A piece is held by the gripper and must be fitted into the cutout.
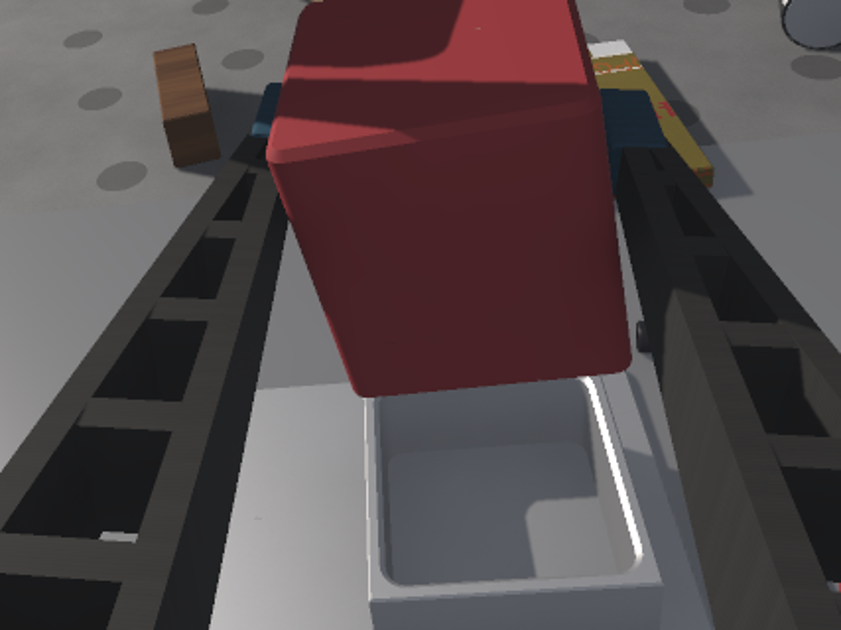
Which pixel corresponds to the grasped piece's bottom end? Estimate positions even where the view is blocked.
[483, 290]
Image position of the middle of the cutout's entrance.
[494, 468]
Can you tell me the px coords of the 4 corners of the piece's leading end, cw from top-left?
[374, 227], [588, 197], [625, 371], [361, 397]
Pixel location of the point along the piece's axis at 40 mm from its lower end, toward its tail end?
[435, 85]
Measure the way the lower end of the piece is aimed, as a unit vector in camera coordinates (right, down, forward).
[0.26, 0.80, 0.55]
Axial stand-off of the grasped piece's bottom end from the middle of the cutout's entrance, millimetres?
44 mm
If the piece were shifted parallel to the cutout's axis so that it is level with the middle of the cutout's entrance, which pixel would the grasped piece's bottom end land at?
[491, 463]
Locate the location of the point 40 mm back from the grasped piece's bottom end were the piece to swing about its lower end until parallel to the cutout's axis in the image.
[473, 75]
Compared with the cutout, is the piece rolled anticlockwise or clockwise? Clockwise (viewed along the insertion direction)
Clockwise
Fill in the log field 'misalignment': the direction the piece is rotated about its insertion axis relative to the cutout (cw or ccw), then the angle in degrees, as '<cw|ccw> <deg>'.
cw 5
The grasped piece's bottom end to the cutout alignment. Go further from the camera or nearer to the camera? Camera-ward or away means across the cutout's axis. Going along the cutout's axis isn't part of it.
Nearer
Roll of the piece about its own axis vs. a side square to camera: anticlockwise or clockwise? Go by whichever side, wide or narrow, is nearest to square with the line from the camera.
Clockwise
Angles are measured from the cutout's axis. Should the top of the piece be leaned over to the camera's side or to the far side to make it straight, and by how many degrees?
To the far side, 2 degrees.
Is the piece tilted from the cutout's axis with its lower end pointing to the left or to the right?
Right
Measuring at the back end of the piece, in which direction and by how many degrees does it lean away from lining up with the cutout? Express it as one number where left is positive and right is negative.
+7°
